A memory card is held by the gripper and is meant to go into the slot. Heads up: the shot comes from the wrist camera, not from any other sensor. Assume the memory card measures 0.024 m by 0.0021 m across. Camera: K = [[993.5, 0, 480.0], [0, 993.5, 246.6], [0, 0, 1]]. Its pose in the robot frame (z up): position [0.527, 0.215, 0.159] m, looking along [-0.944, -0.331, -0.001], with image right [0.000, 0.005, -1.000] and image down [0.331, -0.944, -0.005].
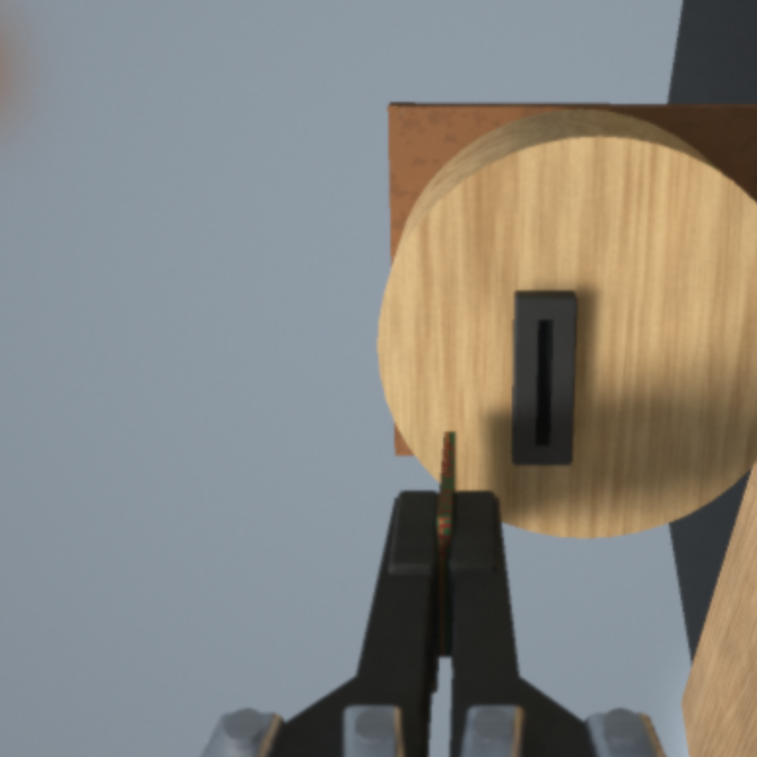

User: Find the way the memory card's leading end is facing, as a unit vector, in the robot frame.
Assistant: [-0.99, -0.12, 0.00]
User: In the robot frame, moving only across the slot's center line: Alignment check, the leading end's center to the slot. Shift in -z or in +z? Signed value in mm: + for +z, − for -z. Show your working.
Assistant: Move right ≈ 17.7 mm, along [0.00, 0.04, -1.00]
Move away from the camera ≈ -19.9 mm, along [0.06, -1.00, -0.04]
z: 17.7 × -1.0 + -19.9 × -0.04 = -16.9 mm
Answer: -16.9
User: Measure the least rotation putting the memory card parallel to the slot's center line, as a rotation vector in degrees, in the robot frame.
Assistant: [0, 0, -3]
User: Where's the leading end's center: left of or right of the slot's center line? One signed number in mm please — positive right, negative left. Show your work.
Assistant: Leading end at (450, 492), slot at (544, 383)
Gap along the axis ≈ 2.2 mm
Pushed straight in, it lands at (450, 486)
Its miss has a component of 96.9 px left
Scale that way ≈ 5.48 px/mm
Offset = 96.9 / 5.48 = 17.7 mm
Answer: -17.7
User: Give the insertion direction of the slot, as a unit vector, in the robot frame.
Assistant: [-1.00, -0.06, 0.00]
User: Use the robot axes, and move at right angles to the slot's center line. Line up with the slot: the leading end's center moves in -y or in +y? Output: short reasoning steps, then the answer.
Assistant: Move right ≈ 17.7 mm, along [0.00, 0.04, -1.00]
Move away from the camera ≈ -19.9 mm, along [0.06, -1.00, -0.04]
y: 17.7 × 0.04 + -19.9 × -1.0 = 20.6 mm
Answer: +y
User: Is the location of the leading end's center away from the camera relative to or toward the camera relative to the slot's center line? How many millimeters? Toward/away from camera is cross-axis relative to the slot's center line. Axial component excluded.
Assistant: Away, 19.9 mm
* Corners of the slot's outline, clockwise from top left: (538, 319), (553, 319), (550, 446), (535, 446)
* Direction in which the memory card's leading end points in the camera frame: [0.00, -0.22, 0.98]
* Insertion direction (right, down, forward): [0.00, -0.27, 0.96]
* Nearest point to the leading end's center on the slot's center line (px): (545, 388)
